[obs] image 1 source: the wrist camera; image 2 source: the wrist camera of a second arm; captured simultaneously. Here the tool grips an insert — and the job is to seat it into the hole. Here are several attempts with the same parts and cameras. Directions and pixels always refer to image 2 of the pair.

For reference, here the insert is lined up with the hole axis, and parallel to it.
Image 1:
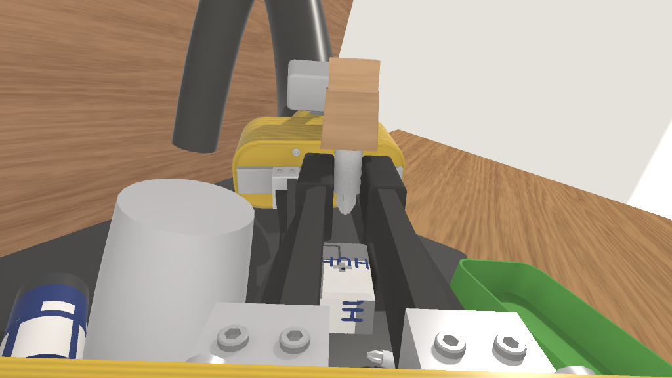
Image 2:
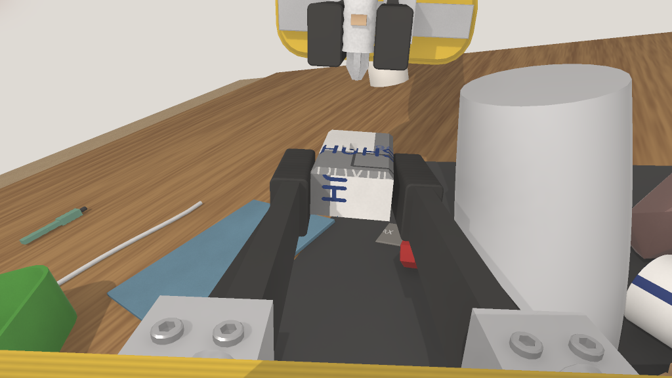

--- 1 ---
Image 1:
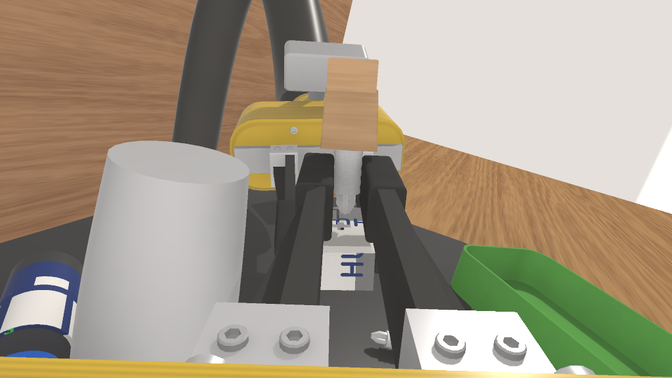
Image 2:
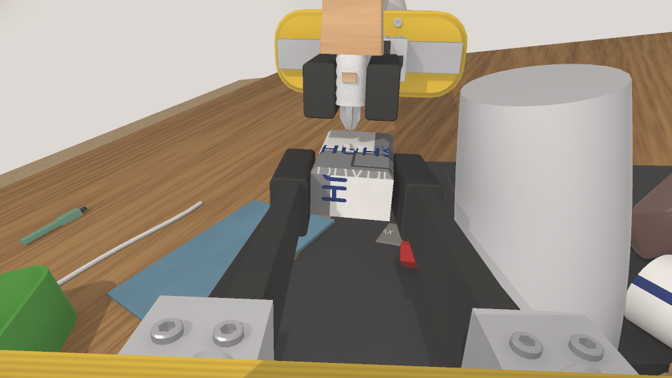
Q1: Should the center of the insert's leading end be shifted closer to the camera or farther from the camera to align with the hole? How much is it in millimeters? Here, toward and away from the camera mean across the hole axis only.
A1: 1.5 mm closer
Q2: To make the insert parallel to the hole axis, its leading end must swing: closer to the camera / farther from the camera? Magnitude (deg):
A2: 2 degrees farther
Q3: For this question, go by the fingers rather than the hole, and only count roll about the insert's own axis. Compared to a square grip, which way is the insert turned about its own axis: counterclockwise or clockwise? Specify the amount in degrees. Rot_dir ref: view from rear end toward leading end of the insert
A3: 4 degrees clockwise
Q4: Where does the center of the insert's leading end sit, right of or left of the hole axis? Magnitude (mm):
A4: 1.5 mm left
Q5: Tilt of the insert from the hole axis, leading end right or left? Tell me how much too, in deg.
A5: 1 degree right

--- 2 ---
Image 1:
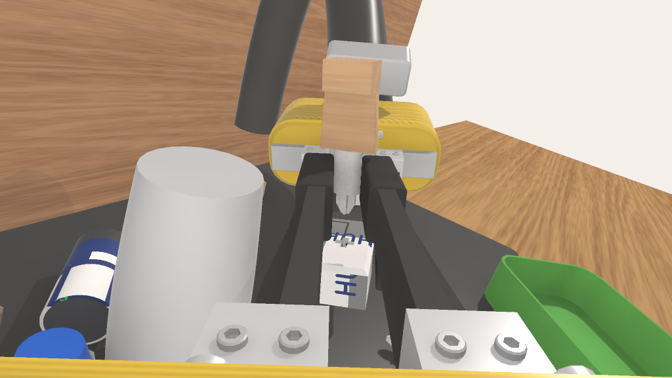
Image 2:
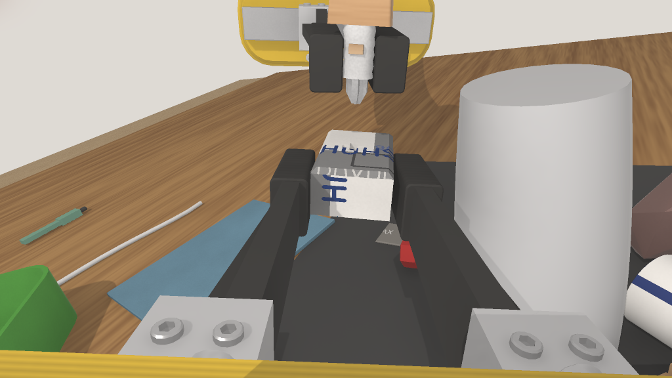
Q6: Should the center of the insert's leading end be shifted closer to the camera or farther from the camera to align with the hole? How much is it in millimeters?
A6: 3.5 mm closer
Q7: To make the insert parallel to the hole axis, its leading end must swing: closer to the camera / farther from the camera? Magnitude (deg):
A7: 0 degrees
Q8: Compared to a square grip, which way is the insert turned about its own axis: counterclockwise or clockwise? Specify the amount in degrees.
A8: 18 degrees clockwise
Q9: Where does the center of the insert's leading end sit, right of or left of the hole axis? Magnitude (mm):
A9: 0.1 mm right
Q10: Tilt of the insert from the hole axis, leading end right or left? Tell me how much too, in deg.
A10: 0 degrees

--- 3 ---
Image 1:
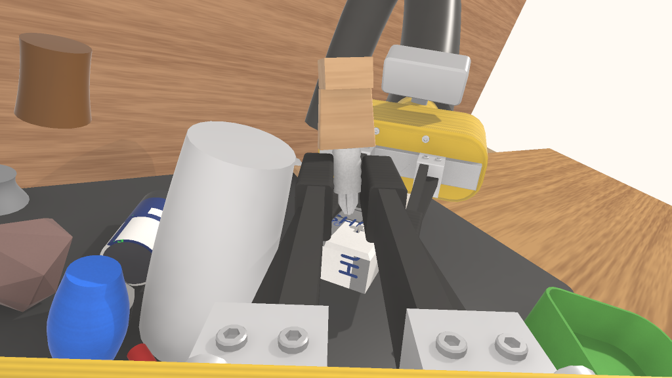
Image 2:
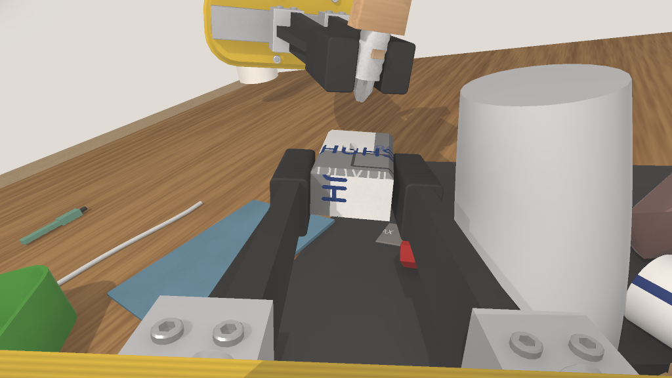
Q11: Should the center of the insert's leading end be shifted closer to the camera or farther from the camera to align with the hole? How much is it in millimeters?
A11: 15.3 mm closer
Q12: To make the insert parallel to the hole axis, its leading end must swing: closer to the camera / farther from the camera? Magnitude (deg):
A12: 3 degrees closer
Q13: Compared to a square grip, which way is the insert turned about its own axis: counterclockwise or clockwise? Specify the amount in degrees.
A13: 10 degrees counterclockwise
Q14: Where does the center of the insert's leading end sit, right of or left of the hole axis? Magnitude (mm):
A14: 1.6 mm right
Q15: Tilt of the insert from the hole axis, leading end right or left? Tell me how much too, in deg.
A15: 10 degrees left
